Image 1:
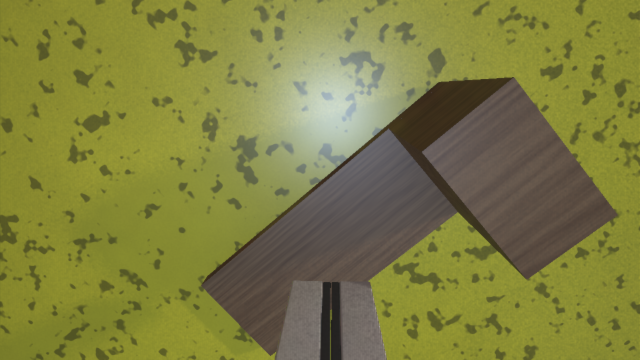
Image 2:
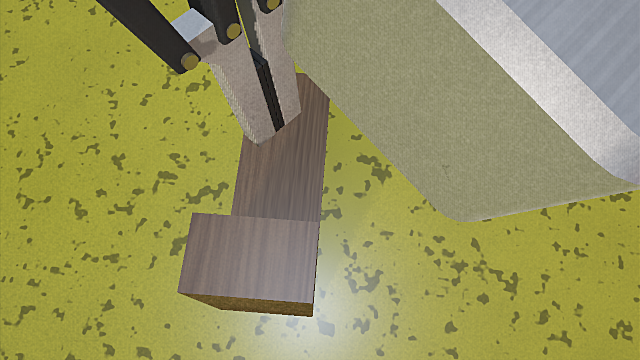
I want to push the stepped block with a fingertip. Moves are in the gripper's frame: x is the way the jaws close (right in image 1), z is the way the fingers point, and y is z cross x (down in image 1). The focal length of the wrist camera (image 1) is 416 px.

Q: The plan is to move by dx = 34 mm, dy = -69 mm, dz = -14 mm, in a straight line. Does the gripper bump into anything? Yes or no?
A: Yes

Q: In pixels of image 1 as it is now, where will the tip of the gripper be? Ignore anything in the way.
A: (491, 67)

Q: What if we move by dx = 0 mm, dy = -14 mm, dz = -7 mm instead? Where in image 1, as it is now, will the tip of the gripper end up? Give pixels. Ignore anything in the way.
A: (331, 267)
